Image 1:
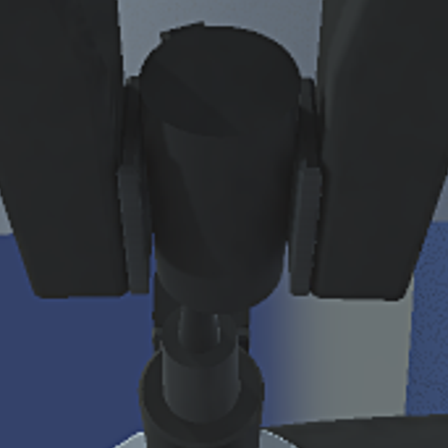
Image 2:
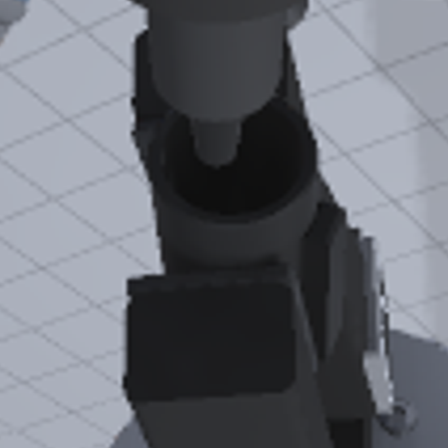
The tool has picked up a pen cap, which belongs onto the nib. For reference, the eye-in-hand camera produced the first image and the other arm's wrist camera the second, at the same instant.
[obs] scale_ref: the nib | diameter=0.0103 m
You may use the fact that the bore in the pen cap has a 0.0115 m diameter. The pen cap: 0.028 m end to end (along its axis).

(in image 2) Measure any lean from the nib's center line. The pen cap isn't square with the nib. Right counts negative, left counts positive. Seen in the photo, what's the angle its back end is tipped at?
-3°

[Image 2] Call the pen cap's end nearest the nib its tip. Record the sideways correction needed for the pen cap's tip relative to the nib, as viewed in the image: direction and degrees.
Right, 3°

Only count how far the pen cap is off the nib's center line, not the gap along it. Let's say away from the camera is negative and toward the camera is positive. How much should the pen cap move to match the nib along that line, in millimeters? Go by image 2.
+2.4 mm

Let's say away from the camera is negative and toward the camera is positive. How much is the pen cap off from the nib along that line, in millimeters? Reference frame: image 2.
-2.4 mm

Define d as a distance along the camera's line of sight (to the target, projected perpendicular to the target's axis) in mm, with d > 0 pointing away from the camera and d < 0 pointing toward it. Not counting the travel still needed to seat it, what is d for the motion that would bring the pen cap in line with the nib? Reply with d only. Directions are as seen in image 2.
-2.4

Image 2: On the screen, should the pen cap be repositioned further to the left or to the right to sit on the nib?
It should be repositioned further to the left.
